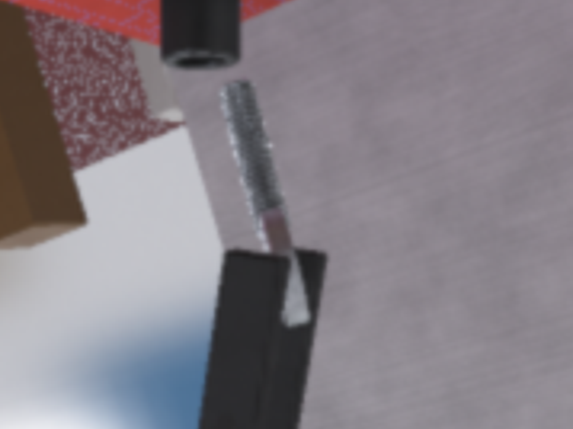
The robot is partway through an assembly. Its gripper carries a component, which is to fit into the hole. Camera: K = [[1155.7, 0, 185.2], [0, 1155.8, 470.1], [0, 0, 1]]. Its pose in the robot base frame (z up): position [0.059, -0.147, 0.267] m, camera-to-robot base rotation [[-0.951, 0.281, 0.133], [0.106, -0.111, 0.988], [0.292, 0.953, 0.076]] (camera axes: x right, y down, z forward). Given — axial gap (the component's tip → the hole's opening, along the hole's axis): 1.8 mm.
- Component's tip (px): [235, 87]
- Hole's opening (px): [200, 62]
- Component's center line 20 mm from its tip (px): [272, 227]
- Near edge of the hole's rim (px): [200, 57]
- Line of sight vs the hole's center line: 77°
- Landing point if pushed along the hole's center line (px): [235, 73]
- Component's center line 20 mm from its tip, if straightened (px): [237, 238]

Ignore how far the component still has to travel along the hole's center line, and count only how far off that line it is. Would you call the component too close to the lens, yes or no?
No

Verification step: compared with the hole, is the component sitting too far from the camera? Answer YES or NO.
YES

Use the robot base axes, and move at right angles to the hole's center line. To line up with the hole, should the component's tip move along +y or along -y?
-y

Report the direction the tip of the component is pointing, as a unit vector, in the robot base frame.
[-0.03, 0.19, -0.98]

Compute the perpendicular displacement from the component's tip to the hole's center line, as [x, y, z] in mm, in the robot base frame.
[3.9, -7.0, -1.1]

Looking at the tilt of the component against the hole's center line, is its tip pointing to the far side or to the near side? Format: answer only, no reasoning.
Far side

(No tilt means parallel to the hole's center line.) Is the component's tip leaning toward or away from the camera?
It's leaning away from the camera.

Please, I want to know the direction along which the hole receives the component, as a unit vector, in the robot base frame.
[-0.28, 0.00, -0.96]

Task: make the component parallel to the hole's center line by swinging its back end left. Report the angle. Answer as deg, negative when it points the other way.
13

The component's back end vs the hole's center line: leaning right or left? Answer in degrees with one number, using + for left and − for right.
-13
